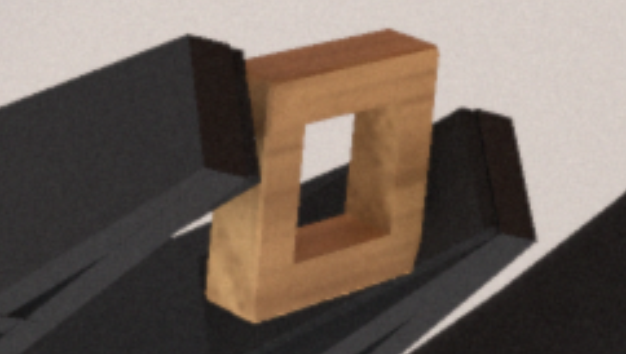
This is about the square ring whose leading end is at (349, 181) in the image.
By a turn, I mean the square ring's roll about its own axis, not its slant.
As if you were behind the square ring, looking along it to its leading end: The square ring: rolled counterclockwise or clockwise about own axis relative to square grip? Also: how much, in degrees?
Clockwise, 17.8°
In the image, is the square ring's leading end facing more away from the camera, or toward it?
Toward
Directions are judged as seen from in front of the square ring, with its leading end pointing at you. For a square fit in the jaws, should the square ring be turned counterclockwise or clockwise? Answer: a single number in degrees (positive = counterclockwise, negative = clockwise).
-17.8
